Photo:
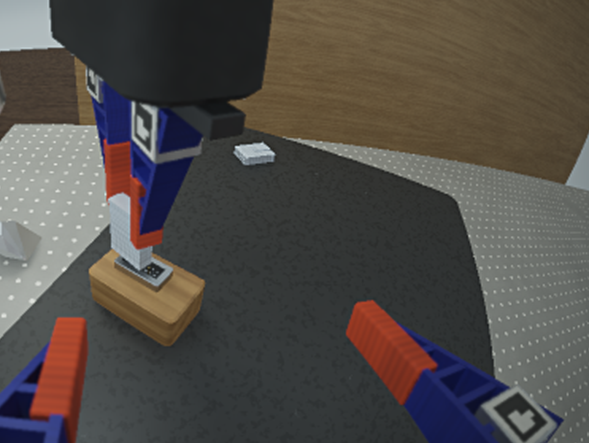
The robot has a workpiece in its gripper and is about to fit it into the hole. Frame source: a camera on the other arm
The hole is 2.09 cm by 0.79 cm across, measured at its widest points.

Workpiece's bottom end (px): [130, 255]
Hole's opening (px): [143, 264]
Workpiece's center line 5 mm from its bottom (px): [130, 248]
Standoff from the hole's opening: 5.0 mm
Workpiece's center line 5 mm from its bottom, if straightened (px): [130, 248]
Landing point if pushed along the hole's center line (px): [130, 262]
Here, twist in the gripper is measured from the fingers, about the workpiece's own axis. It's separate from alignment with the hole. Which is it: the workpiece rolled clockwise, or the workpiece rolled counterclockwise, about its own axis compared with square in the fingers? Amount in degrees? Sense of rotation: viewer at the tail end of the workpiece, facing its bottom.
Counterclockwise, 19 degrees
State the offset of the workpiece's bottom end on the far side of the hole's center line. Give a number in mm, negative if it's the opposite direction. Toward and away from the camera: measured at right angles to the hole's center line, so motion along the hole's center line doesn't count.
1.4
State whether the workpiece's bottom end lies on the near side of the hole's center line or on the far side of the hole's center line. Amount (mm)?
Far side, 1.4 mm
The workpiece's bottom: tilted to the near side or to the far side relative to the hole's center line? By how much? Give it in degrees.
Near side, 1 degree
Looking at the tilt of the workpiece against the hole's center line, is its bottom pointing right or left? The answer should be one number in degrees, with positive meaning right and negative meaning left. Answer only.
-1
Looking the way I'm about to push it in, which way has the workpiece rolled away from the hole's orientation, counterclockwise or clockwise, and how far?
Clockwise, 10°.
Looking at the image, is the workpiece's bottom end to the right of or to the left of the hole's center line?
Left
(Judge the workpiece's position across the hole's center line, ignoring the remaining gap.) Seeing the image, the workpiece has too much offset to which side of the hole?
The left
